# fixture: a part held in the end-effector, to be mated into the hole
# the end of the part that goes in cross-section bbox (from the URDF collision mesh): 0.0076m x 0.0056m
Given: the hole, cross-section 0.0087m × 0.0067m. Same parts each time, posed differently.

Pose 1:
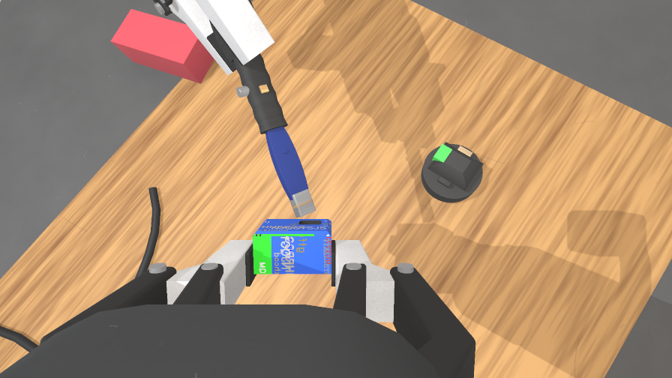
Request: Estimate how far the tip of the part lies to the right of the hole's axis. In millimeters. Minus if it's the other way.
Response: -1.6
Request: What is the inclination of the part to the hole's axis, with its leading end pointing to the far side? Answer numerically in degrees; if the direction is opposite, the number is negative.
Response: -6
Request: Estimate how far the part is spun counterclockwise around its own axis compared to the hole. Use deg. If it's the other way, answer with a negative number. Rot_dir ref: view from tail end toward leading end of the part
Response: +33
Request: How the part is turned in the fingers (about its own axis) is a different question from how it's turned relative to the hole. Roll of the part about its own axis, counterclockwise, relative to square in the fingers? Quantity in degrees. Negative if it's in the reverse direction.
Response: +7
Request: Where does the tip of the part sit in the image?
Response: [306, 213]
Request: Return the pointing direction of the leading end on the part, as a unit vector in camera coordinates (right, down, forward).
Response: [0.35, 0.94, 0.05]

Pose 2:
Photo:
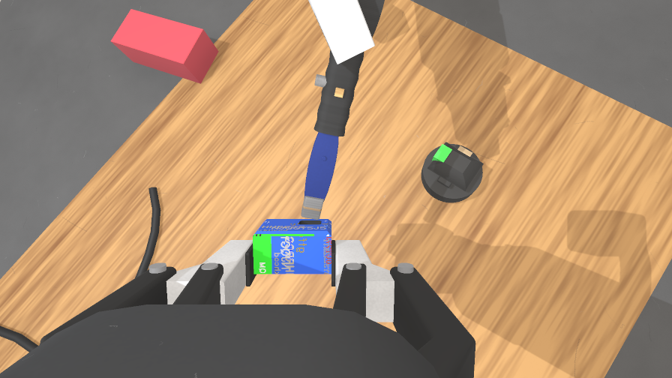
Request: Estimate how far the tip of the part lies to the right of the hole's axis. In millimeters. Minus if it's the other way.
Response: 0.0
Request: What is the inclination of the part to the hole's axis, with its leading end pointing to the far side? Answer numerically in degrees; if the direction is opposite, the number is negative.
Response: +17
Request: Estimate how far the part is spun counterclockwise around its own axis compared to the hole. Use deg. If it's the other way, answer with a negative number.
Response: +4
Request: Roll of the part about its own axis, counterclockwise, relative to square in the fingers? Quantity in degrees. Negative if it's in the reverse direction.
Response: 0
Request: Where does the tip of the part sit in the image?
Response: [310, 215]
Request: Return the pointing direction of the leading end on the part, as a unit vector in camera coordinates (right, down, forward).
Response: [-0.22, 0.89, 0.39]

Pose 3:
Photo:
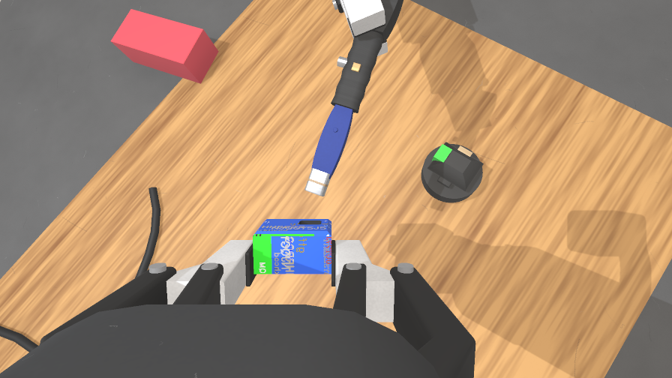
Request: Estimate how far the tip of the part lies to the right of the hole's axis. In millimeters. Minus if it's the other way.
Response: +1.7
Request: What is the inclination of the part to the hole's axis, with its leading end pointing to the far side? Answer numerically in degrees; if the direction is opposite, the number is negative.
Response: -6
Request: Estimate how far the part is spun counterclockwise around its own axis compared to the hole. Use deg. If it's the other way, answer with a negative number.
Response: -13
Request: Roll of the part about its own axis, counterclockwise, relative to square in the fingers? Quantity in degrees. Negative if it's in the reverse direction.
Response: 0
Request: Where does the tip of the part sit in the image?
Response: [314, 193]
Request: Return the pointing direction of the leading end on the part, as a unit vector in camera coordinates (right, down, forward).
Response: [-0.33, 0.94, 0.00]

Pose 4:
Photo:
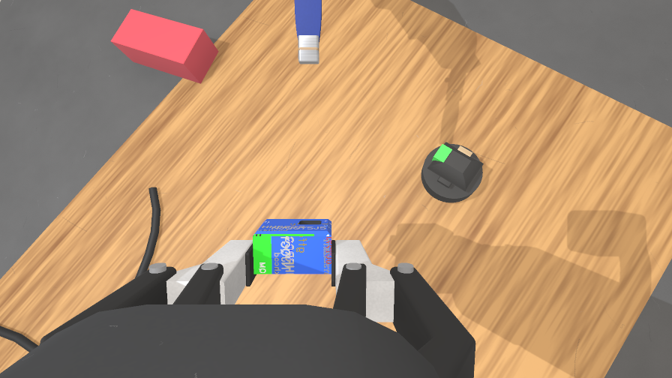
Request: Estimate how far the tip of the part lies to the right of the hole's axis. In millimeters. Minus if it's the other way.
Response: 0.0
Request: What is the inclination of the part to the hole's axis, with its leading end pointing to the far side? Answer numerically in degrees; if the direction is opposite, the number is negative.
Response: 0
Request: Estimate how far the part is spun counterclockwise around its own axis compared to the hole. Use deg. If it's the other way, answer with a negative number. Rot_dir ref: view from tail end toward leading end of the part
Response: 0
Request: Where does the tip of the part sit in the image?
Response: [308, 62]
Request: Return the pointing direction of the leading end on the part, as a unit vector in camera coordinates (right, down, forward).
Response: [0.00, 0.99, 0.14]

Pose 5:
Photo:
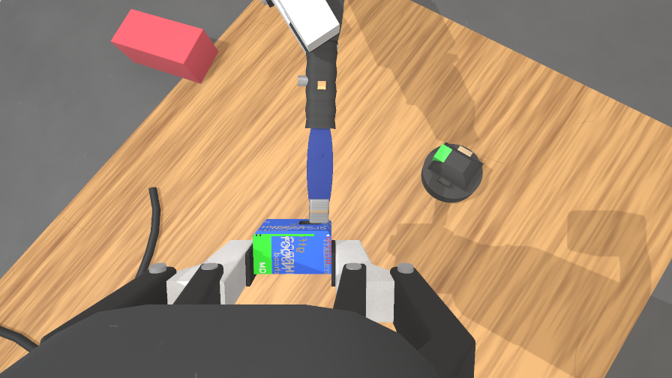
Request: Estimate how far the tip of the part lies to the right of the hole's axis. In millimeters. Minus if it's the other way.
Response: +3.4
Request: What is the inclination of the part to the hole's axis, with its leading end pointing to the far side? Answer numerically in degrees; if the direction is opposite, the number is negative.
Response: +1
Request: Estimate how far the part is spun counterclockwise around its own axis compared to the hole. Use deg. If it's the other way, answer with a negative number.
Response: +5
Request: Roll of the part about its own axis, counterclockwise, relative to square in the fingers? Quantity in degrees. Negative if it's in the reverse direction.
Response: +5
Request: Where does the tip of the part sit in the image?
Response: [318, 221]
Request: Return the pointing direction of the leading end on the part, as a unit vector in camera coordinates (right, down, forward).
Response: [-0.02, 0.99, 0.14]

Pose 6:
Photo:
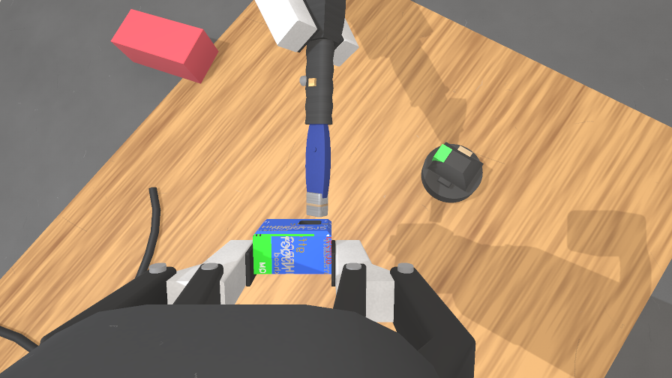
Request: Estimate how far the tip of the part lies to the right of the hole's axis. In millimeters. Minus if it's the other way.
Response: +2.7
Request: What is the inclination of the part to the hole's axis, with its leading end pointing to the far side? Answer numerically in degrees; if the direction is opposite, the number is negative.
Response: -2
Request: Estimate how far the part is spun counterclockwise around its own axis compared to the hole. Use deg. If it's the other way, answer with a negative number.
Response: -38
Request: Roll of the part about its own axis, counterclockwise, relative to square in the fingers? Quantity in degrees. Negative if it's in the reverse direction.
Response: +2
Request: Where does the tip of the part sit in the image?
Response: [317, 215]
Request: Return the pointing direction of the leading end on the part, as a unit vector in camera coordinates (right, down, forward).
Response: [-0.02, 0.99, 0.11]

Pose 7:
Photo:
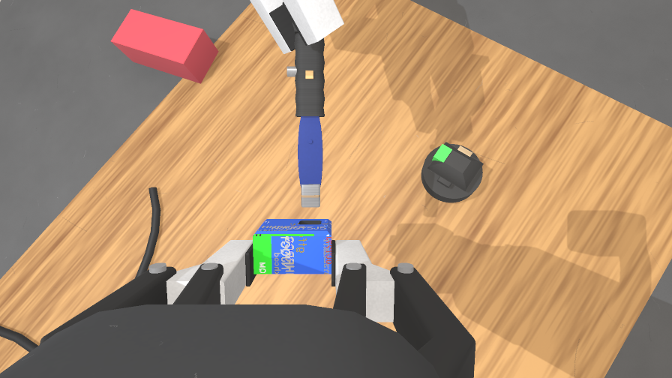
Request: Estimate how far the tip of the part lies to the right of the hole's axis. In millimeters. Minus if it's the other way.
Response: +0.3
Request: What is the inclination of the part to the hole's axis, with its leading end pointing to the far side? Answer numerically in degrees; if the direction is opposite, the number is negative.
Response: 0
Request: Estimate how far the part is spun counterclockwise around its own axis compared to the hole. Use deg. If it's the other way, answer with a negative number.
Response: +2
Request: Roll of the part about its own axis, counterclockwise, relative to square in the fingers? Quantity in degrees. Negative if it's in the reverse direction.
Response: -24
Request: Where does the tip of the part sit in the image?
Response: [310, 205]
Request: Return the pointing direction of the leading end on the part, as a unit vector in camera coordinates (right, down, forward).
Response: [0.00, 0.99, 0.14]
